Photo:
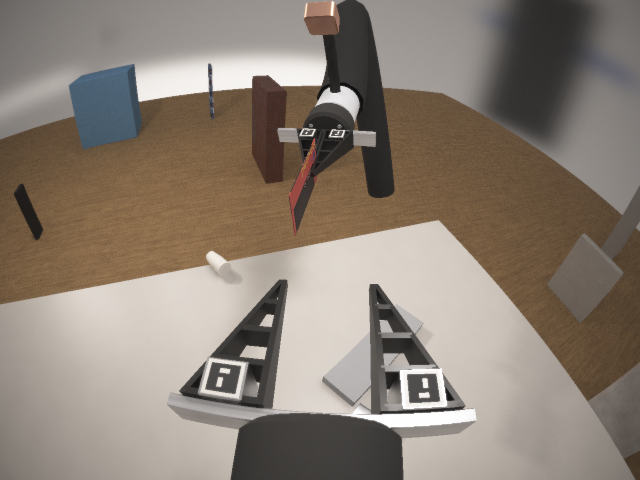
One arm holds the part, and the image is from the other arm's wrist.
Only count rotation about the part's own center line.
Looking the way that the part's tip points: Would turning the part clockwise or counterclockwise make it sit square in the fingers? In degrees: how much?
Clockwise, 4 deg
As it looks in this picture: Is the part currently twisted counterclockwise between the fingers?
No
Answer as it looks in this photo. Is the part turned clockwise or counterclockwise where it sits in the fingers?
Clockwise
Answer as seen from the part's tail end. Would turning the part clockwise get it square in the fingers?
Yes
